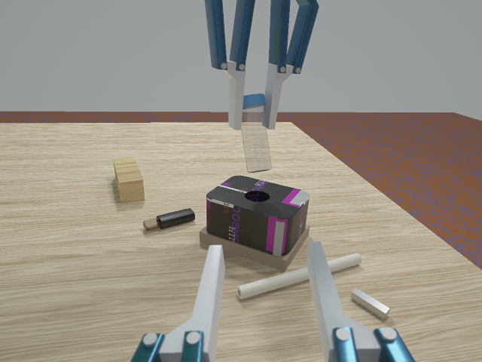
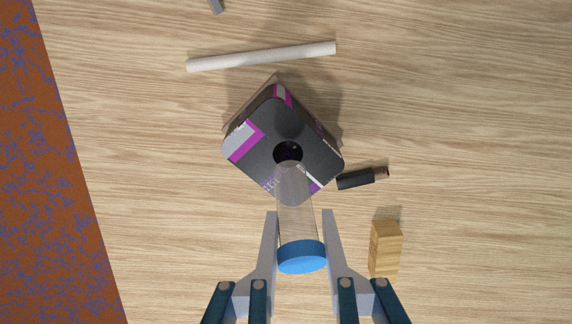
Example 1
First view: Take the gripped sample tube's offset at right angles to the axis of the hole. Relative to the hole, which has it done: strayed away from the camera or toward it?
toward
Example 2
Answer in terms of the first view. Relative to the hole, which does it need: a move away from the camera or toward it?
away
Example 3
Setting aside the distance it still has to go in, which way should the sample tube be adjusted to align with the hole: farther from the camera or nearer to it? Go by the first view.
Farther
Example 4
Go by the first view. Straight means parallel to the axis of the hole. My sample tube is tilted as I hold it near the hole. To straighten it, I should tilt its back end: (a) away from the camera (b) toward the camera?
b
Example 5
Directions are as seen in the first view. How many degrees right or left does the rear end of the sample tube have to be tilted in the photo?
12° right.
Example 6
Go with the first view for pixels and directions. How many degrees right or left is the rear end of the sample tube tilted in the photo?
12° left.
